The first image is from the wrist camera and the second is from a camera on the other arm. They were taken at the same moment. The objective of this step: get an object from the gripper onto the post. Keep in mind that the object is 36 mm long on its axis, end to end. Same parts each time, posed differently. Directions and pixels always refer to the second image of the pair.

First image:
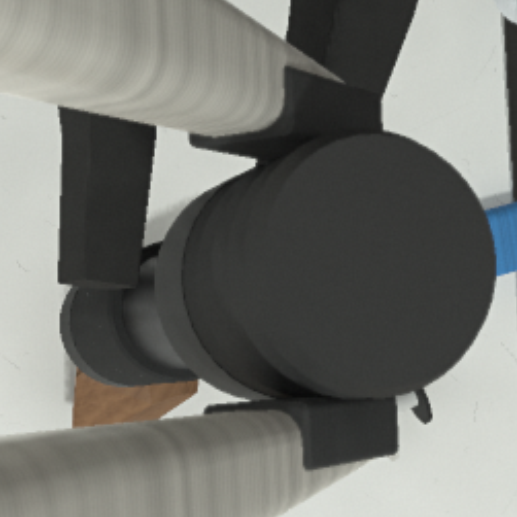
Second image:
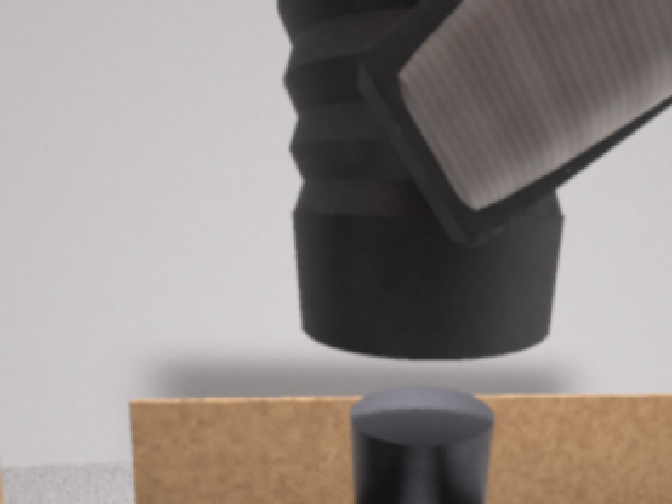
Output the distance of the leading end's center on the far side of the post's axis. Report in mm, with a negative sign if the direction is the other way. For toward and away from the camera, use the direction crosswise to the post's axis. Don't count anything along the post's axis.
0.1

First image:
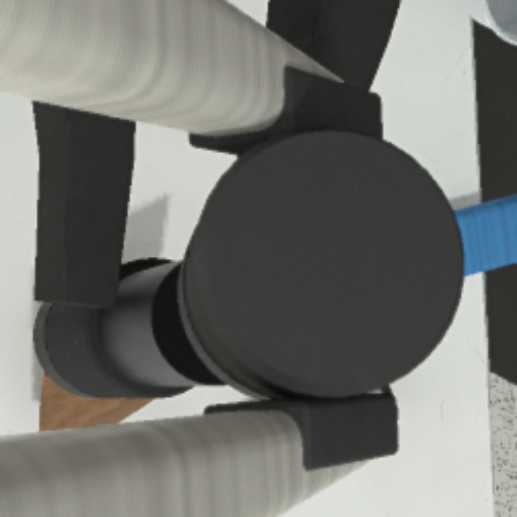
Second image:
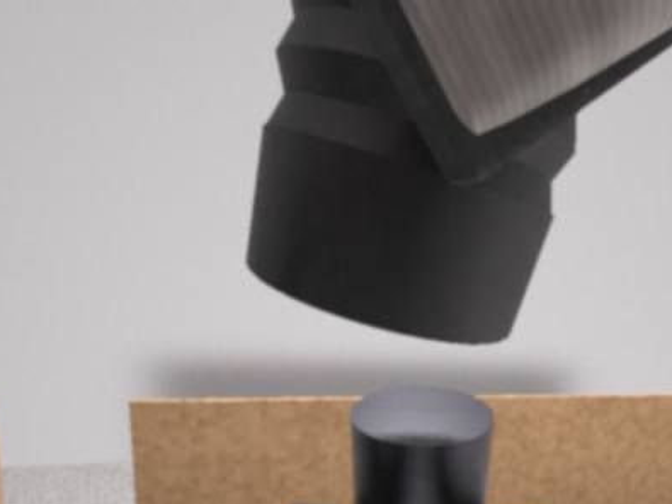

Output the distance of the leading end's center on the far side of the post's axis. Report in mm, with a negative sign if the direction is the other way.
-3.0

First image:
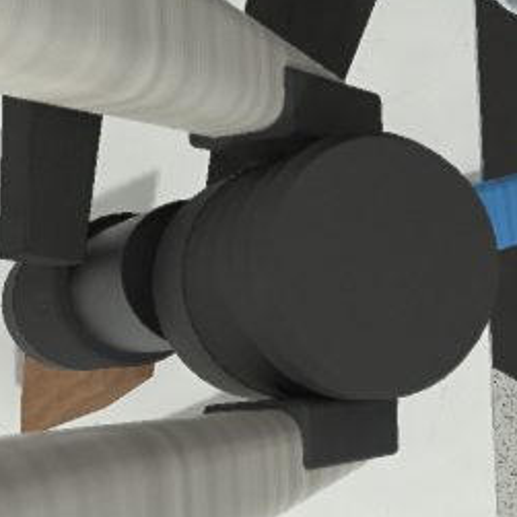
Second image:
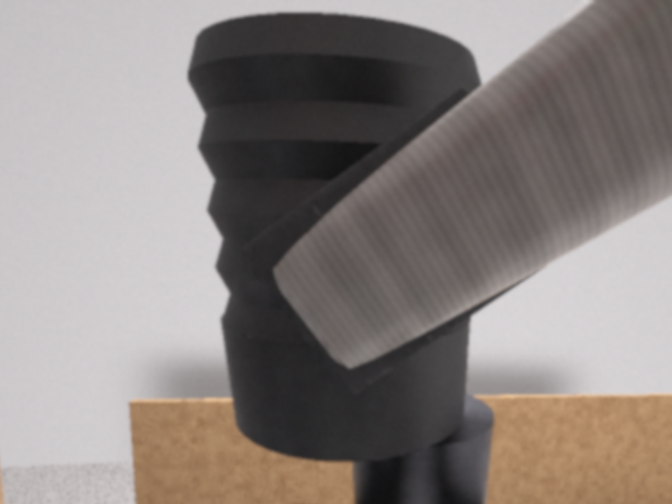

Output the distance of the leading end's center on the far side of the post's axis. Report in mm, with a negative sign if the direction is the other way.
1.1

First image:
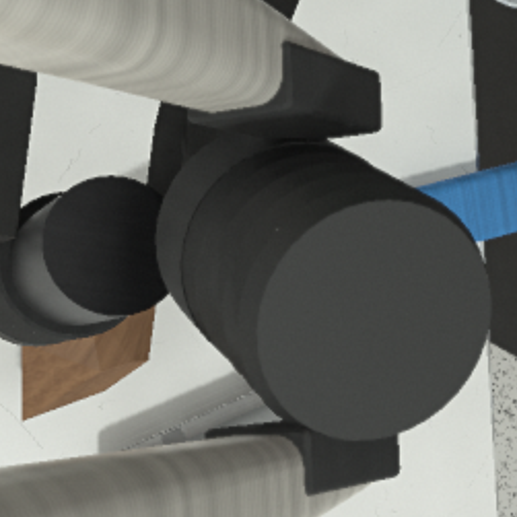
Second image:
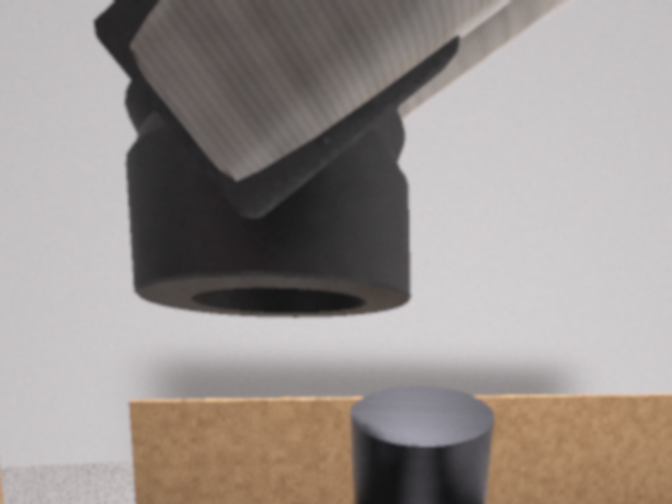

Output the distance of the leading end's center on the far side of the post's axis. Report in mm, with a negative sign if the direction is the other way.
-0.1
